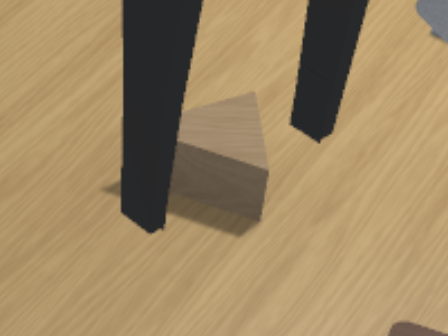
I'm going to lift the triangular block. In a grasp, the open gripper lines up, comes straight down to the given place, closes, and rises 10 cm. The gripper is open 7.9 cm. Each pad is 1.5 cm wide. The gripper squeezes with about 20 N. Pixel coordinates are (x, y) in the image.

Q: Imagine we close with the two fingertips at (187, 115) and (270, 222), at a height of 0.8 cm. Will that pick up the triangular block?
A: Yes
